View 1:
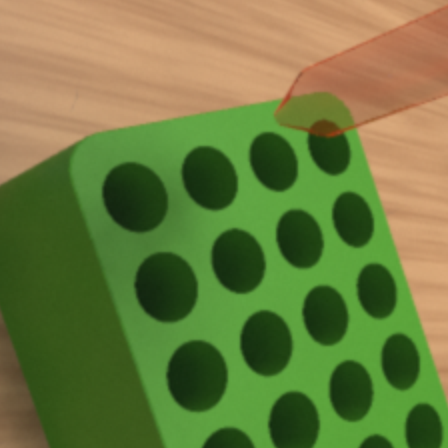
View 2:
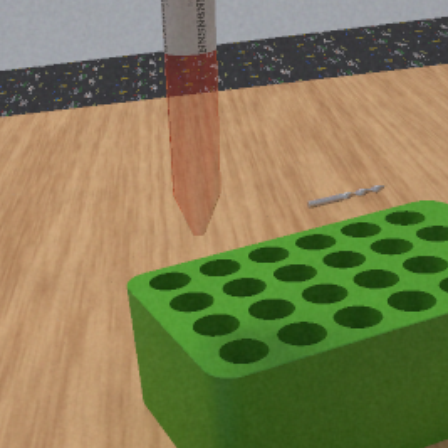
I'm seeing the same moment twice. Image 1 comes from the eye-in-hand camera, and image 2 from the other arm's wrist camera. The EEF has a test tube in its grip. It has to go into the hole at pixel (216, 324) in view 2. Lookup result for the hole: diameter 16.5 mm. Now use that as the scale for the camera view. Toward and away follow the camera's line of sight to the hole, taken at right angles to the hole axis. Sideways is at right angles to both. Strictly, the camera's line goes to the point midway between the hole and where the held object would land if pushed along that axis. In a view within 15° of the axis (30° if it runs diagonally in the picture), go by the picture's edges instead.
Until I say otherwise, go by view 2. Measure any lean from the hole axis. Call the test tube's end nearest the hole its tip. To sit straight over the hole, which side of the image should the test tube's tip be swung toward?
Right

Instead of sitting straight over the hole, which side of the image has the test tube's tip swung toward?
Left

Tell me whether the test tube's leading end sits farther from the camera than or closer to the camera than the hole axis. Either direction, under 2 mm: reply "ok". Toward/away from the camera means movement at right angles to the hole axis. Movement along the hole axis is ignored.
Closer

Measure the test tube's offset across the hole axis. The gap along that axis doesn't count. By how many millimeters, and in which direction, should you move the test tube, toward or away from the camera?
7 mm away from the camera
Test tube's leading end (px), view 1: (281, 117)
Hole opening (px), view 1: (210, 178)
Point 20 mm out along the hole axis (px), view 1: (260, 157)
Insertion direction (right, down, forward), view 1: [-0.73, 0.21, 0.65]
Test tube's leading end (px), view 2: (198, 233)
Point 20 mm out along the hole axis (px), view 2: (211, 271)
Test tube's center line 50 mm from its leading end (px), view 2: (191, 65)
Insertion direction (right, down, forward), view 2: [0.11, 0.83, 0.54]
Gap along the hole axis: 36 mm
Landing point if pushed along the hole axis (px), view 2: (207, 335)
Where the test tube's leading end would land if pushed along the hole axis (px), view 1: (185, 160)

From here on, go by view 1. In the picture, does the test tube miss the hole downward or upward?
It misses upward in the picture.

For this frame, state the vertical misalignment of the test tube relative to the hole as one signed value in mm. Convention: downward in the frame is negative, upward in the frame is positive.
+6 mm

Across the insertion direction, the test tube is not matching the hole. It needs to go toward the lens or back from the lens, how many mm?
Back from the lens, 5 mm.
